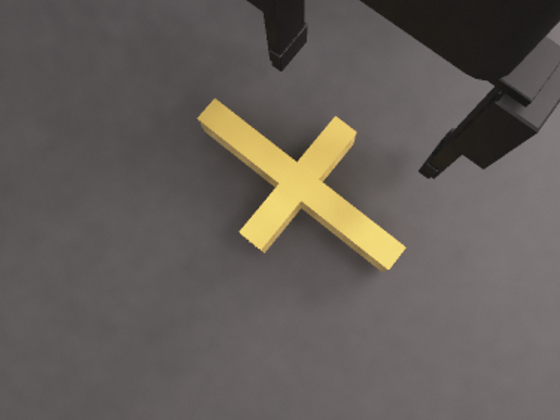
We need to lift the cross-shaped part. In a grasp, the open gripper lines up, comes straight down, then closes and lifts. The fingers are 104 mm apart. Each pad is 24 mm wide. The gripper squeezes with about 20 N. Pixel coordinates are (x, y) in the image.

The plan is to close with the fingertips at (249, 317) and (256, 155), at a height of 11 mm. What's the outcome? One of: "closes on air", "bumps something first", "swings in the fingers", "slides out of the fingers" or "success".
bumps something first
